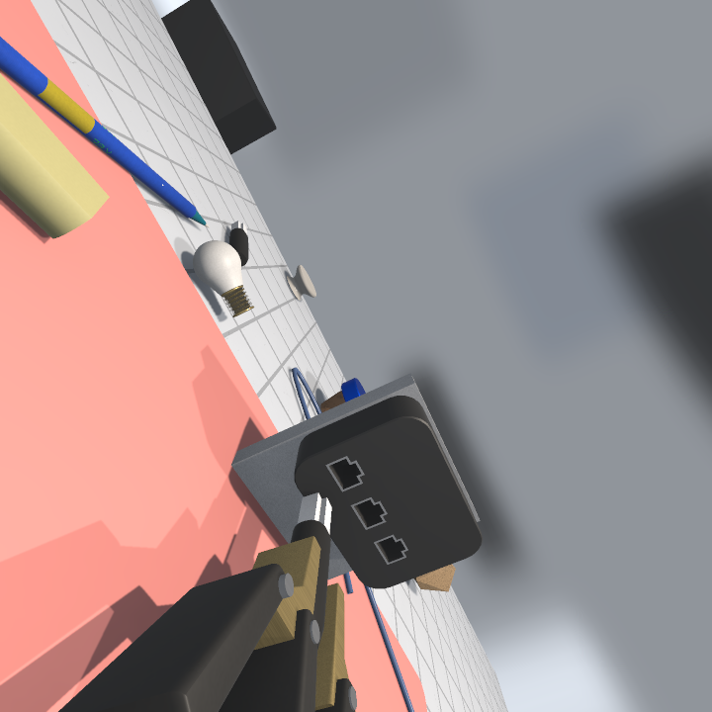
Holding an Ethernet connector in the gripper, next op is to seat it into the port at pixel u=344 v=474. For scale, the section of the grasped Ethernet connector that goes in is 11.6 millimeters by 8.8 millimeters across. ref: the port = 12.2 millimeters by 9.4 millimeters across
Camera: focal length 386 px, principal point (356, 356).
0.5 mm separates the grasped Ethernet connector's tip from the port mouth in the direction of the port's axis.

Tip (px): (316, 506)
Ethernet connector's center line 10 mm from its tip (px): (313, 525)
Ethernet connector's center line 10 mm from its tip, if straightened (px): (314, 525)
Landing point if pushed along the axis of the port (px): (316, 505)
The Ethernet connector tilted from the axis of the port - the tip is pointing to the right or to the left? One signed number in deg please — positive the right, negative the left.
2
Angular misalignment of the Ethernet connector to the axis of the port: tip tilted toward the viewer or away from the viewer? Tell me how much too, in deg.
Away, 2°
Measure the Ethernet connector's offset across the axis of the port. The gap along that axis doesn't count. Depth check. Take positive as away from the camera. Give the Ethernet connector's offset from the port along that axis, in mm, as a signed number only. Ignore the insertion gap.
+15
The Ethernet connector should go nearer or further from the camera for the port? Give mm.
Nearer, 15 mm.
